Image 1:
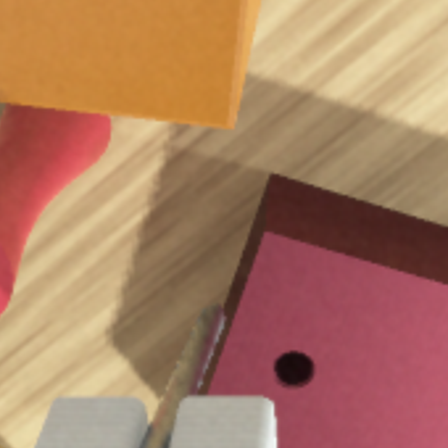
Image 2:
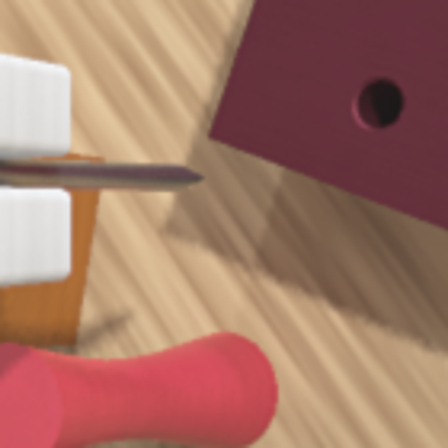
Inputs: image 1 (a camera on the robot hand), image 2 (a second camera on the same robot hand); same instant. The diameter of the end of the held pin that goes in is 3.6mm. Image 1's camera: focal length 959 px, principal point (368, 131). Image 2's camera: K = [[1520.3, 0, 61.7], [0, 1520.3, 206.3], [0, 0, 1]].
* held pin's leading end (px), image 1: (218, 303)
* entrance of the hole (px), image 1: (293, 370)
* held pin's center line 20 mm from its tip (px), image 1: (193, 362)
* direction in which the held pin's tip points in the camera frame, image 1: [0.00, -0.19, 0.98]
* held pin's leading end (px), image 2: (202, 178)
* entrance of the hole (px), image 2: (378, 104)
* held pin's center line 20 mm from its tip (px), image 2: (100, 175)
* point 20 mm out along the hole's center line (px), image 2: (310, 84)
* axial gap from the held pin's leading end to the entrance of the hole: 11.5 mm
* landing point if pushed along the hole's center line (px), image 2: (244, 184)
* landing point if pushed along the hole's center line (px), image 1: (224, 267)
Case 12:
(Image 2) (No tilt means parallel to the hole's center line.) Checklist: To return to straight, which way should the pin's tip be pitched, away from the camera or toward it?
The tip should be pitched 7° away from the camera.
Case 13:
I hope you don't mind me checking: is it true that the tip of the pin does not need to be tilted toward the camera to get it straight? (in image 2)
Yes
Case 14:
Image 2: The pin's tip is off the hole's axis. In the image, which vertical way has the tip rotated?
Up
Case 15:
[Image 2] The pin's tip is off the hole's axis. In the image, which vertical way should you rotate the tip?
Down
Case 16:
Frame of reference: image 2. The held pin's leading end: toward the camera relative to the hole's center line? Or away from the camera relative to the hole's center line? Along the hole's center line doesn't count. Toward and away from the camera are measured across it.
away
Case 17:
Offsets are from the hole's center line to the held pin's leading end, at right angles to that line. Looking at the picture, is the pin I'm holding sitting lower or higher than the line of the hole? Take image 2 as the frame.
lower
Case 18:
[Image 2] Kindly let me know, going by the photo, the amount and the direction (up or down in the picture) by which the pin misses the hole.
Down, 14.2 mm
